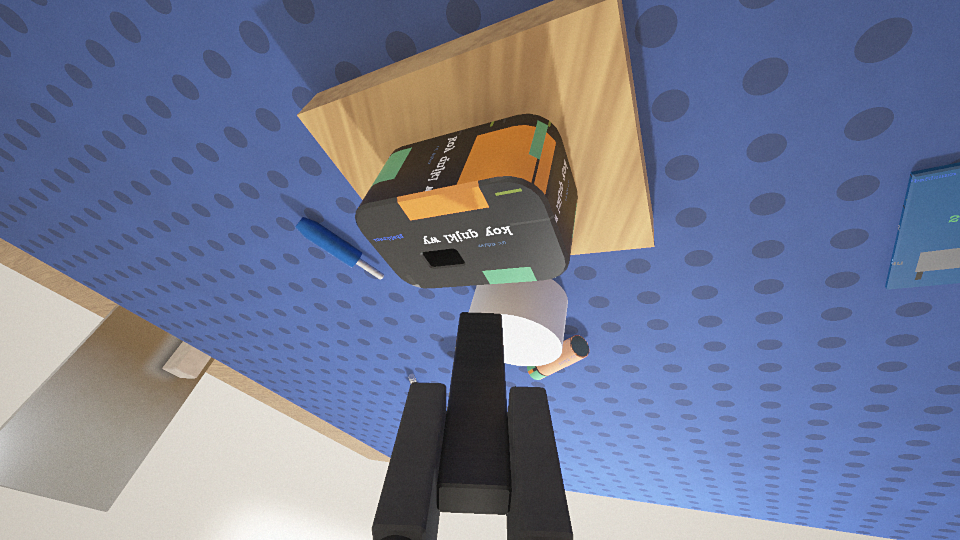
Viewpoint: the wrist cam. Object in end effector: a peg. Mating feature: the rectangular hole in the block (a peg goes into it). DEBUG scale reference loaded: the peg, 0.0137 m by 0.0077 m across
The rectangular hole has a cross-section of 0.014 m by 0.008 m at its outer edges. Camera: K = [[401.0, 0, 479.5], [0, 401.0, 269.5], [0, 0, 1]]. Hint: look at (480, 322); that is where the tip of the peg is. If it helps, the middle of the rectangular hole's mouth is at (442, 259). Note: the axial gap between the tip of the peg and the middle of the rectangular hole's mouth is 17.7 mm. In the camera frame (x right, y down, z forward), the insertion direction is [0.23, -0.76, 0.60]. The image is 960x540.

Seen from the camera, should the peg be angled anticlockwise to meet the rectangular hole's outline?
Yes

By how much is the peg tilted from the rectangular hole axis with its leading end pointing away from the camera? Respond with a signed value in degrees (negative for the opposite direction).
+30

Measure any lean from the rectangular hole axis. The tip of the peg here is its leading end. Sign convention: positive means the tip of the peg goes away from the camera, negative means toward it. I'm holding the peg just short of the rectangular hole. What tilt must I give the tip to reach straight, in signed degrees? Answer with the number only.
-30

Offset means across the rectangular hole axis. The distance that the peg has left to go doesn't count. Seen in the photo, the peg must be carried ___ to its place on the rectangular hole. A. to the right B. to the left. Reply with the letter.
B

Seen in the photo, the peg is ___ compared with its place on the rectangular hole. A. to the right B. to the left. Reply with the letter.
A

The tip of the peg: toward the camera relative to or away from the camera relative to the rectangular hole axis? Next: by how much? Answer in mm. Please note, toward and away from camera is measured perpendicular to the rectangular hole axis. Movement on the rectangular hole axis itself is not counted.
Away, 2.5 mm

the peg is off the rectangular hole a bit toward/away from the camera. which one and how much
away, 2.5 mm

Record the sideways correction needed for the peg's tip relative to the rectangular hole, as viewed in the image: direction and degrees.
Right, 5°

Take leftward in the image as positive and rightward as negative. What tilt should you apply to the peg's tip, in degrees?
-5°
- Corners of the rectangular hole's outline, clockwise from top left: (420, 253), (455, 249), (465, 264), (431, 268)
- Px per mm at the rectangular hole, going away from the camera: 1.7
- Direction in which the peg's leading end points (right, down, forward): [0.02, -0.41, 0.91]
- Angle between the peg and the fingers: 0 degrees
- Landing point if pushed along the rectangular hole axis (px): (492, 279)
